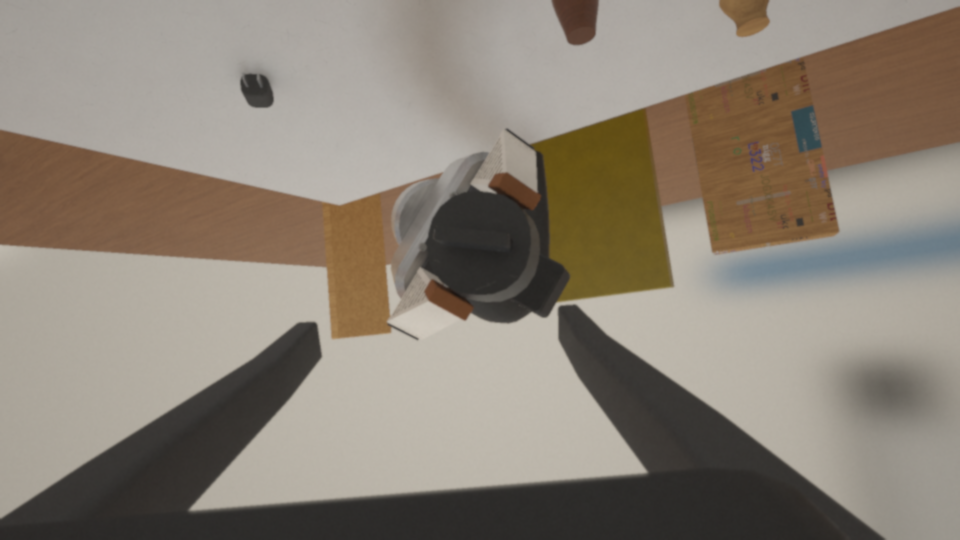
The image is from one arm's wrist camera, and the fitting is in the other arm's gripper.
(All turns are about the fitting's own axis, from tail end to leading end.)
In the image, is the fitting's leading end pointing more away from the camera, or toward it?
toward

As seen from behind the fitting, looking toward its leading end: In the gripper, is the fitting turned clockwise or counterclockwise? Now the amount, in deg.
clockwise, 25°
